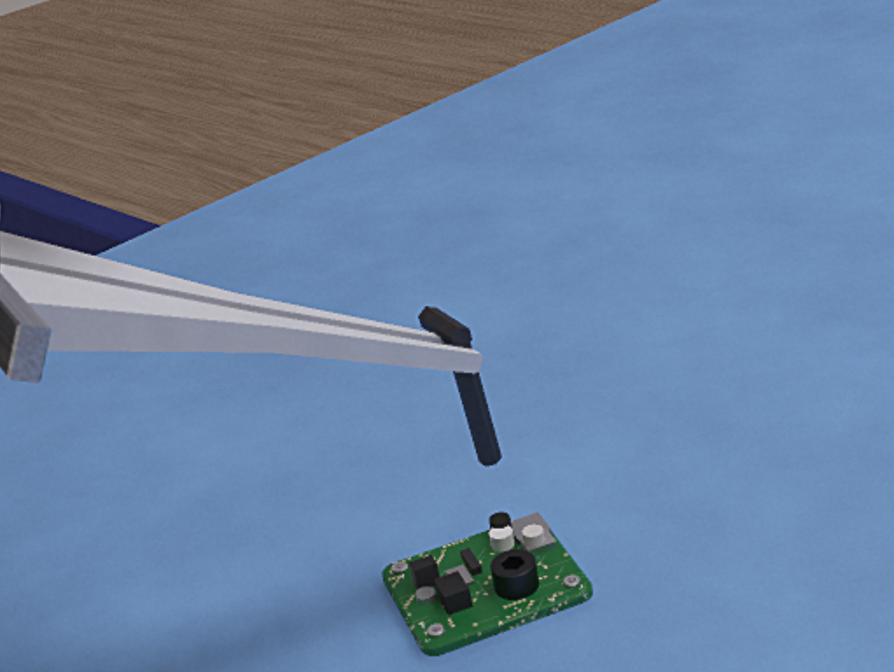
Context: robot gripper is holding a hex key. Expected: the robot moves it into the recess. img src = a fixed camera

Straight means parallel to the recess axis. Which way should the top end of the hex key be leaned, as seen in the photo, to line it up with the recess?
Right

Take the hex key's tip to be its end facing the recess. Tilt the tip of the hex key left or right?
Left

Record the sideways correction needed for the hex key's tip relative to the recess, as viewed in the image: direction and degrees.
Left, 5°

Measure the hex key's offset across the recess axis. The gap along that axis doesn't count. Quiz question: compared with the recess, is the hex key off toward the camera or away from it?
Toward it

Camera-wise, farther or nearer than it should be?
Nearer

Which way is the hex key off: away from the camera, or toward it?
toward

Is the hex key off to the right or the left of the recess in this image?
The left

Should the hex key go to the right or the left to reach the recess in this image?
The right
